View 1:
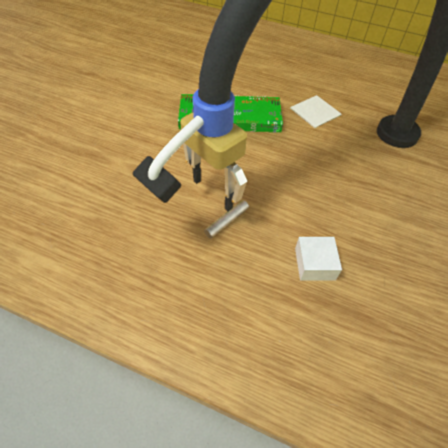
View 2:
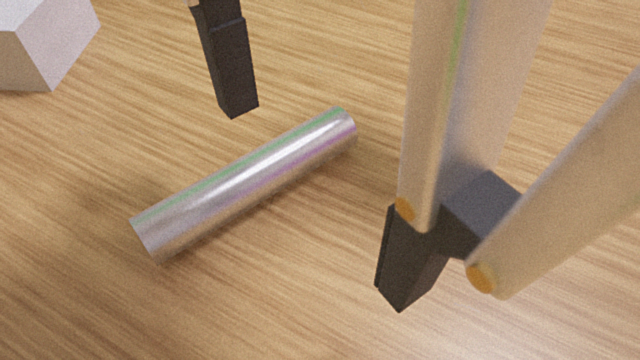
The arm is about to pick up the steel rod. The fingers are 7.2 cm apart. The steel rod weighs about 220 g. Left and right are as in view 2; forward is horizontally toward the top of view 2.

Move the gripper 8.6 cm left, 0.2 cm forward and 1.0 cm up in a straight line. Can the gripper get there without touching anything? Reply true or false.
true
